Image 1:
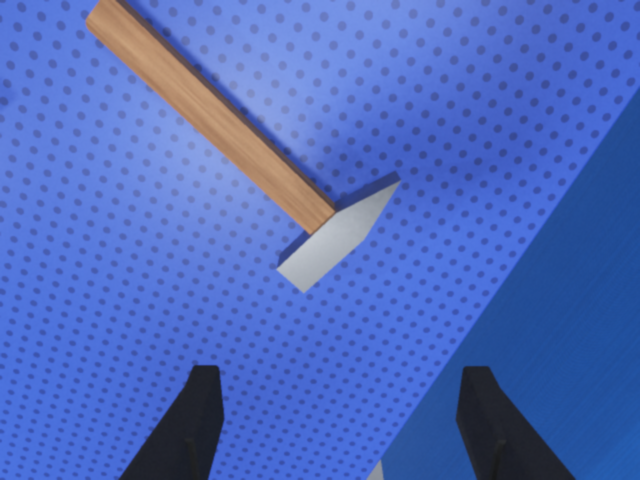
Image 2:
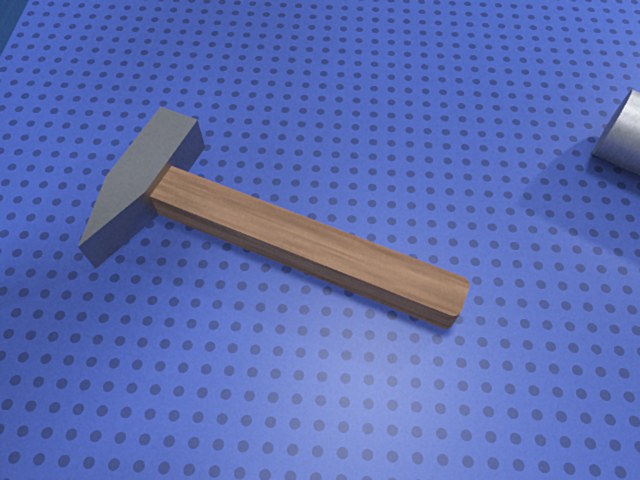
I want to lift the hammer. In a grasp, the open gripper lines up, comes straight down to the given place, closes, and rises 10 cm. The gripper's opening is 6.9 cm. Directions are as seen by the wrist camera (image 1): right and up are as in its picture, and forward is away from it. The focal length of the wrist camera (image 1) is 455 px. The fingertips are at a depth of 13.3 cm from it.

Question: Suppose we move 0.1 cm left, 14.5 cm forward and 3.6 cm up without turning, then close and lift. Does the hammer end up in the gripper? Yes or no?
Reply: Yes
